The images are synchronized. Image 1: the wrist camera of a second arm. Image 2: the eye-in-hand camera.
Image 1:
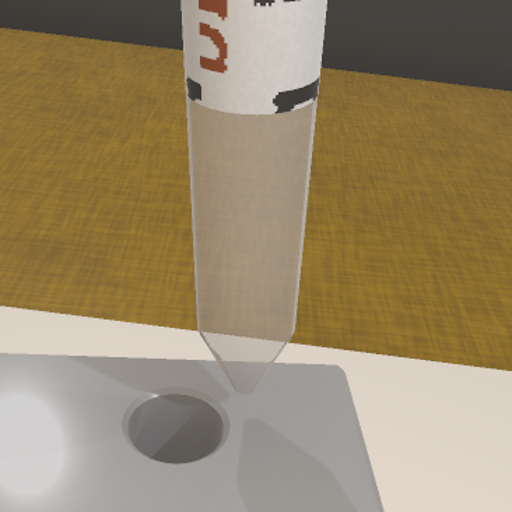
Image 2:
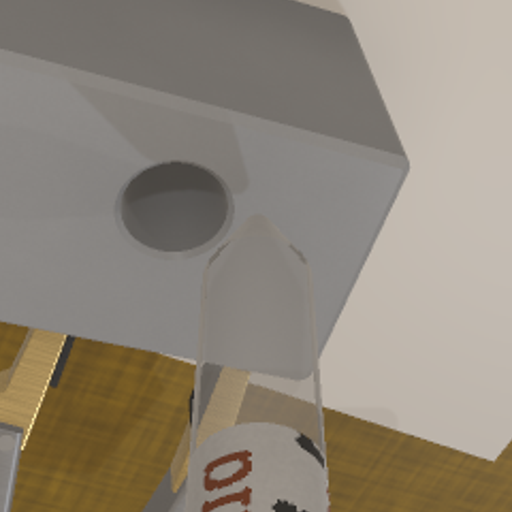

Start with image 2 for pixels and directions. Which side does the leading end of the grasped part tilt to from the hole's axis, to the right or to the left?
right

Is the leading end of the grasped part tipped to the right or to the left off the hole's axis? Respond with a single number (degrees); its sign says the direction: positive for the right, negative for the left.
5
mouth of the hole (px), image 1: (176, 423)
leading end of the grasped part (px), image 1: (244, 386)
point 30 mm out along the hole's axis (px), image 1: (180, 311)
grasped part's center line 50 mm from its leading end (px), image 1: (250, 167)
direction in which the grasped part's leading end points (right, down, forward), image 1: [-0.02, 0.70, 0.71]
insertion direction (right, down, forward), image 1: [-0.10, 0.72, 0.69]
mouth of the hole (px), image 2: (174, 211)
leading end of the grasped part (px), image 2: (257, 224)
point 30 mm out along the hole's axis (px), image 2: (178, 308)
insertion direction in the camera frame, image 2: [-0.11, -0.49, 0.87]
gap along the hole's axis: 6.6 mm
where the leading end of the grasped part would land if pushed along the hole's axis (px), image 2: (254, 206)
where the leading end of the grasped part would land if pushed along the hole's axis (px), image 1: (241, 407)

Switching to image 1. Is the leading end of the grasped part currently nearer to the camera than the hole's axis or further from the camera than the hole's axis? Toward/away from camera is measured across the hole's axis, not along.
further

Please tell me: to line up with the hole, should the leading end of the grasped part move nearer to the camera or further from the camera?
nearer
